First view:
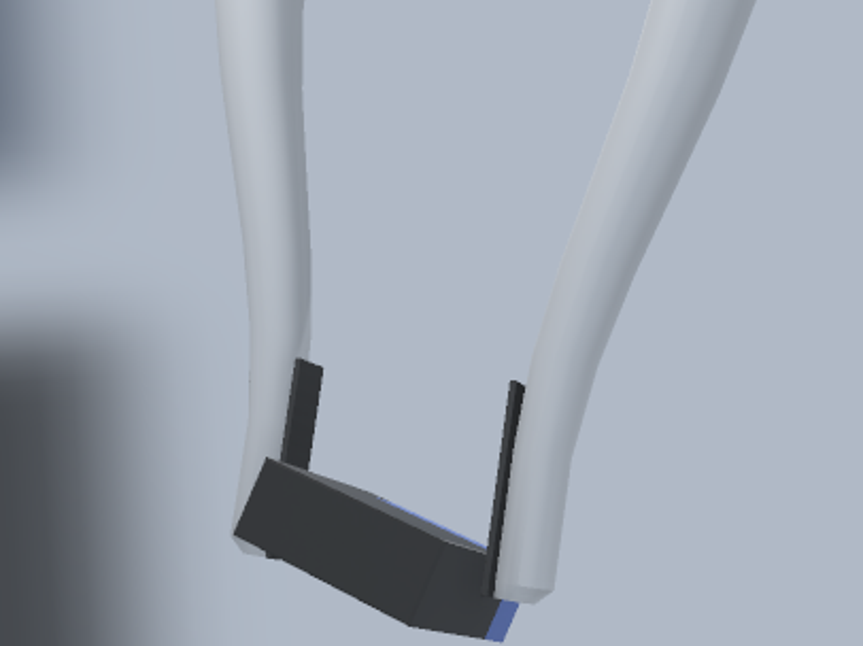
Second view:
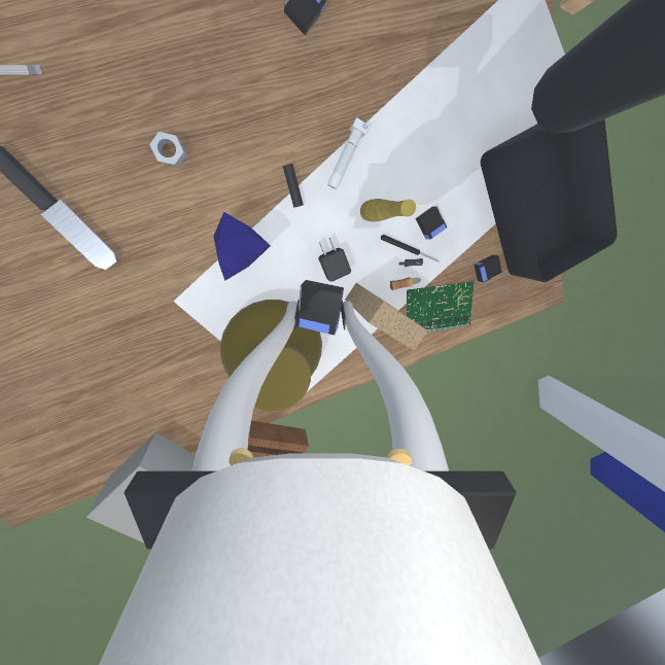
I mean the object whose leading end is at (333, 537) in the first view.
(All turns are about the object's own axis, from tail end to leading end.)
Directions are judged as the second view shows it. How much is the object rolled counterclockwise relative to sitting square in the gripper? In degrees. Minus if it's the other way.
-15
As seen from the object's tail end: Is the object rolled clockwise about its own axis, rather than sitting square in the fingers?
No
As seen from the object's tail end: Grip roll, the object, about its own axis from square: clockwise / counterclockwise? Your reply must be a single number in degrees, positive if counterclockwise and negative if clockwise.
+15
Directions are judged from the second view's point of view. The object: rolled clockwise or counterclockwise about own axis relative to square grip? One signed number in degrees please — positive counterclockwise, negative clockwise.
-15
